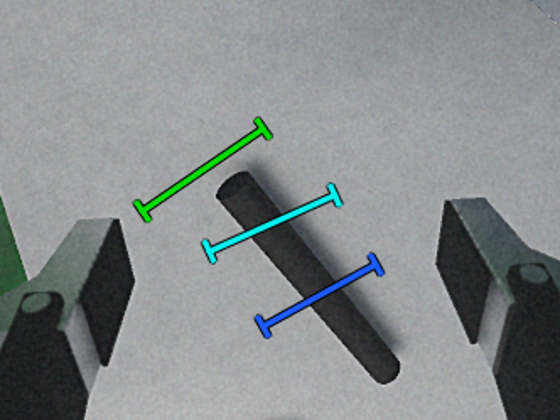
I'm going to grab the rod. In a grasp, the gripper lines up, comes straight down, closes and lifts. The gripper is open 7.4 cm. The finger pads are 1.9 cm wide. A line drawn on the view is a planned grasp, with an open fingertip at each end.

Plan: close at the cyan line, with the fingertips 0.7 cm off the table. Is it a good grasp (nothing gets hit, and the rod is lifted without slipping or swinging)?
Yes.
